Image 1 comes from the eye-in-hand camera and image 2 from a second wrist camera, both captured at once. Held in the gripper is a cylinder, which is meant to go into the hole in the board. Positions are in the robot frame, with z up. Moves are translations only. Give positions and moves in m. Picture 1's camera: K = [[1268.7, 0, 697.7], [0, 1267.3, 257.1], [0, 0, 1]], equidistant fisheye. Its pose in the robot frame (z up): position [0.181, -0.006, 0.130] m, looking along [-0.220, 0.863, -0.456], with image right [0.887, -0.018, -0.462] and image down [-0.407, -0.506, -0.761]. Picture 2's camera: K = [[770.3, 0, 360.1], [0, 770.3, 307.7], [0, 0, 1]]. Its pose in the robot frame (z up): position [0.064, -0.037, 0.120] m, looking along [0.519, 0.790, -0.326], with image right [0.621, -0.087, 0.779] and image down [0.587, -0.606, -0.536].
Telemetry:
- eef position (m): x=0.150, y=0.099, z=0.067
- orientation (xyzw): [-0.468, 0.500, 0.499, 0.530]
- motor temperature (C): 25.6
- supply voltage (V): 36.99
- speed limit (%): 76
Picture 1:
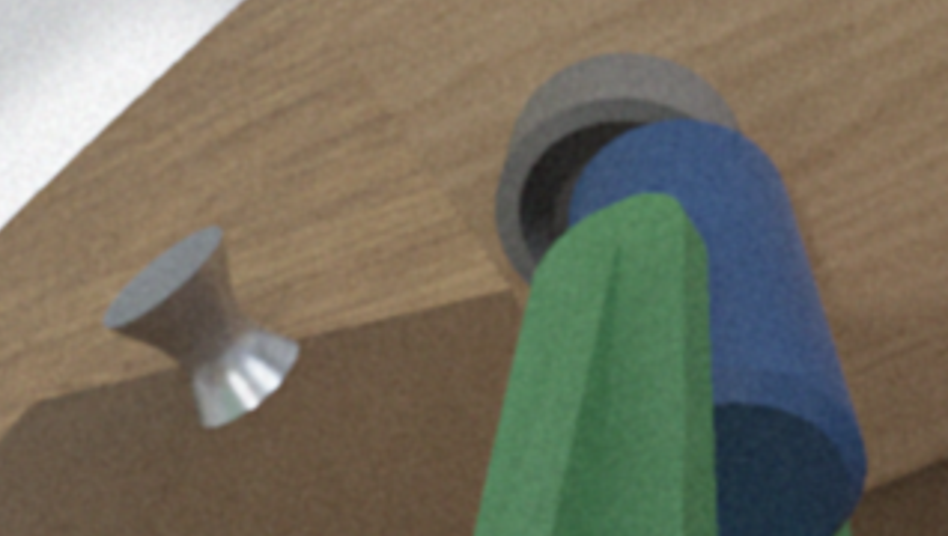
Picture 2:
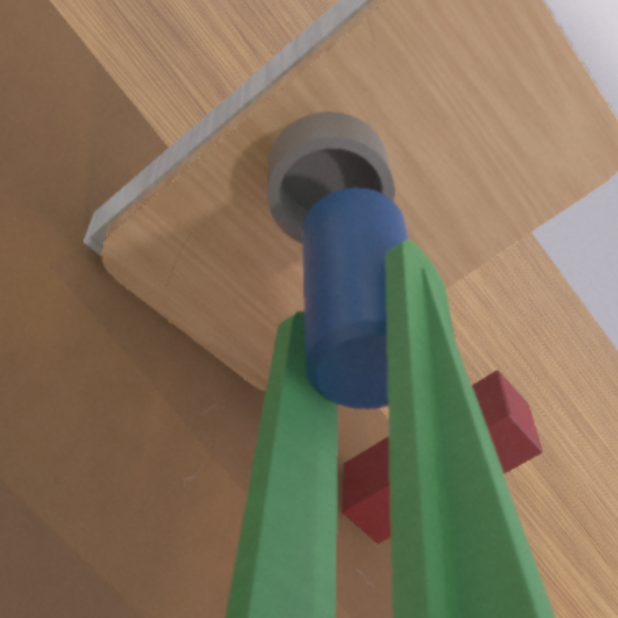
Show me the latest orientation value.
[-0.468, 0.500, 0.499, 0.530]
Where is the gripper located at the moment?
x=0.150, y=0.099, z=0.067
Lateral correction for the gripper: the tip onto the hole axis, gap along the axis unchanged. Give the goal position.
x=0.142, y=0.099, z=0.067
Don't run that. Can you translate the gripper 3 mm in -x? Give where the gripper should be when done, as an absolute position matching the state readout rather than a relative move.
x=0.147, y=0.099, z=0.067
